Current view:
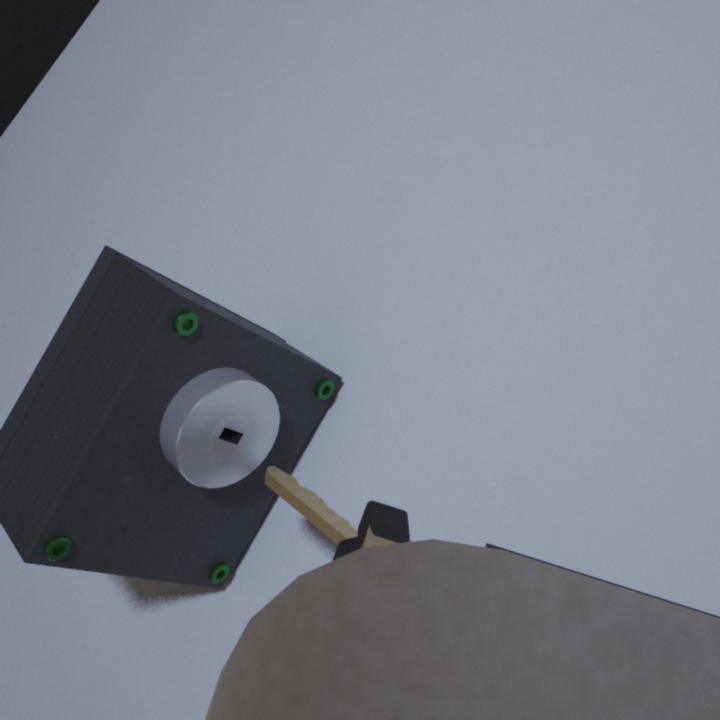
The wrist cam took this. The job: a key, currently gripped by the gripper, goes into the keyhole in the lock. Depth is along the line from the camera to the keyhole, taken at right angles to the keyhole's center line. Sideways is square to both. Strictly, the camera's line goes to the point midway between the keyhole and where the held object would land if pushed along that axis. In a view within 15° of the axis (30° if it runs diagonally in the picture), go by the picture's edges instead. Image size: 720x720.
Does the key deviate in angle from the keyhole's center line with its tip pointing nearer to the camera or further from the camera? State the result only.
nearer
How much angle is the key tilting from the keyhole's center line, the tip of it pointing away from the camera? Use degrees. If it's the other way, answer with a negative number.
-3.8
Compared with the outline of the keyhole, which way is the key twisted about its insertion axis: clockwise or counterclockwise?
It's twisted counterclockwise.
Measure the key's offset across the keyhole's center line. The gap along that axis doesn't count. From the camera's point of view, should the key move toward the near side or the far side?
Toward the far side.
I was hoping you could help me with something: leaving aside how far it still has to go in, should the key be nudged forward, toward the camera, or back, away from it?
back
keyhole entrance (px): [231, 436]
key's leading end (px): [269, 471]
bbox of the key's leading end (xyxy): [264, 466, 273, 476]
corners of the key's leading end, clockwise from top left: [267, 466], [273, 466], [270, 476], [264, 476]
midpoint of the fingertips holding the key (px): [373, 545]
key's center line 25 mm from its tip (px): [338, 528]
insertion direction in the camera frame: [-0.64, -0.38, 0.67]
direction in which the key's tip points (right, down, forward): [-0.68, -0.40, 0.62]
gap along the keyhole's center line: 20 mm
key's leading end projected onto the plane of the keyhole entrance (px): [225, 433]
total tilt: 3.8°
